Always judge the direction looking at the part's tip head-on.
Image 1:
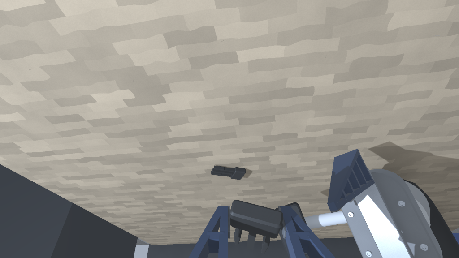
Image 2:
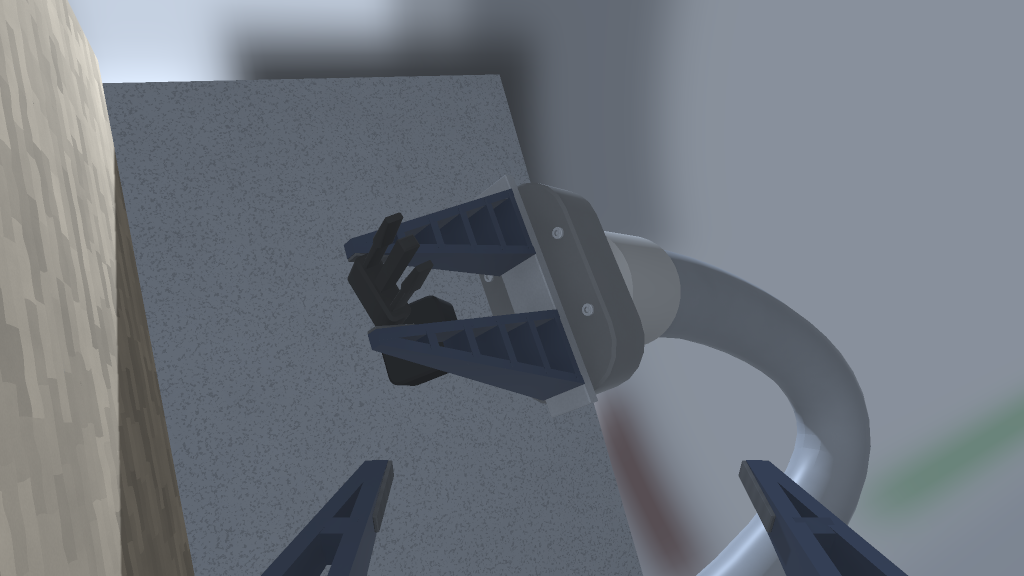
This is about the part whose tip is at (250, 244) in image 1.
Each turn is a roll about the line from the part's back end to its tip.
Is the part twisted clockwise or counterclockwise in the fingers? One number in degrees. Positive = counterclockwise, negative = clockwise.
+16
